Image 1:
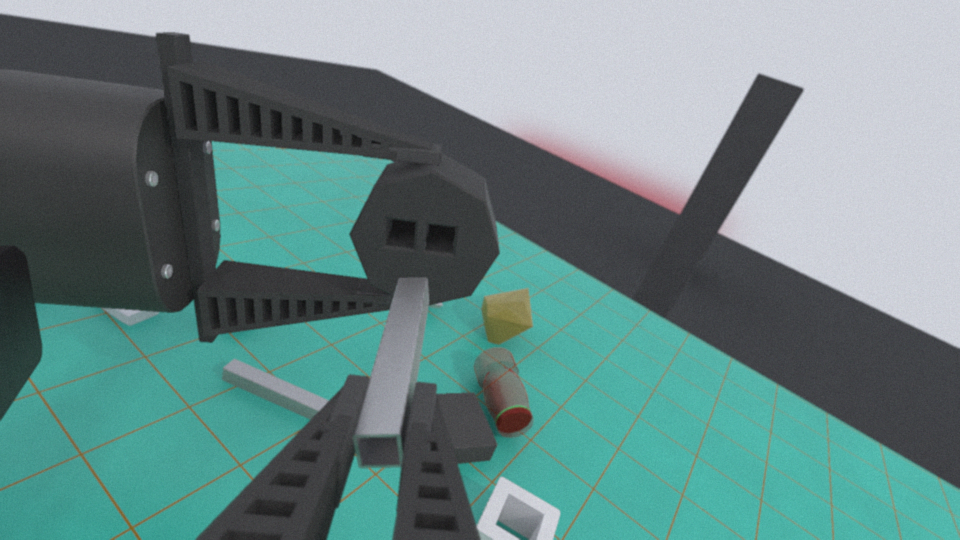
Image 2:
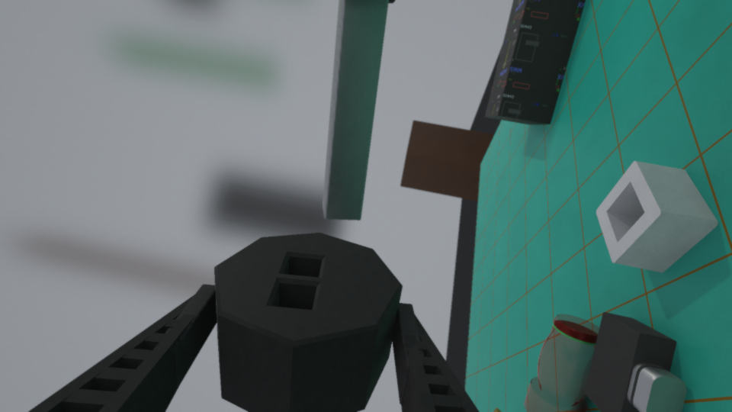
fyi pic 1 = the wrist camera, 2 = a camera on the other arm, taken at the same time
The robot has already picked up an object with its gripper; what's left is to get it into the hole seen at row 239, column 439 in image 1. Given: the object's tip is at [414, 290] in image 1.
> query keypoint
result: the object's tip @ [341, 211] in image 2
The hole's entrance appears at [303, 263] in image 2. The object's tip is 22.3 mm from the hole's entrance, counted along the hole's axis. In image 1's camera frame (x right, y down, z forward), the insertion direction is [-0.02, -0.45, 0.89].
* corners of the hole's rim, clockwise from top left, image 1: [426, 224], [456, 228], [452, 254], [424, 251]
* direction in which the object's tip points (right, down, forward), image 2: [-0.12, 0.91, 0.39]
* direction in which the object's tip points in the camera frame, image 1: [-0.02, -0.45, 0.89]
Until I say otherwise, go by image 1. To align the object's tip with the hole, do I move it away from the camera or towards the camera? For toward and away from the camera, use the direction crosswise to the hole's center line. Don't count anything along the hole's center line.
towards
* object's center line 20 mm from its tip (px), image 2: [348, 141]
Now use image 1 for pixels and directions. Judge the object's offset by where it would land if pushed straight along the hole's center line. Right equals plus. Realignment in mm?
6 mm
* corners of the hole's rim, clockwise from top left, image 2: [289, 253], [322, 256], [318, 275], [282, 271]
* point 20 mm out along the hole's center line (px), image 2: [307, 206]
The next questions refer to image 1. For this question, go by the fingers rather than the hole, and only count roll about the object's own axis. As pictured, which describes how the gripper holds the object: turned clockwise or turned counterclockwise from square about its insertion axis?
It's held turned counterclockwise from square.
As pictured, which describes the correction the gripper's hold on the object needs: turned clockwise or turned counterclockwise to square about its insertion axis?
It needs to be turned clockwise.
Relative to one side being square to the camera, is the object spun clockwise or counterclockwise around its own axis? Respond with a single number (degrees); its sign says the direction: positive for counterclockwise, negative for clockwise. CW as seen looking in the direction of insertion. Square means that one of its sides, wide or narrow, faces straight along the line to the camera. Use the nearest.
15
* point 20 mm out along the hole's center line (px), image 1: [436, 263]
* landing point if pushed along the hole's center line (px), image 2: [334, 278]
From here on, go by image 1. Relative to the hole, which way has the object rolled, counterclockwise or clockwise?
counterclockwise
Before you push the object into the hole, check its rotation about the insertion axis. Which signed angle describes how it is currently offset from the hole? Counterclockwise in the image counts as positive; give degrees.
+9°
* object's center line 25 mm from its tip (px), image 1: [405, 331]
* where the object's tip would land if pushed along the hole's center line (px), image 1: [420, 262]
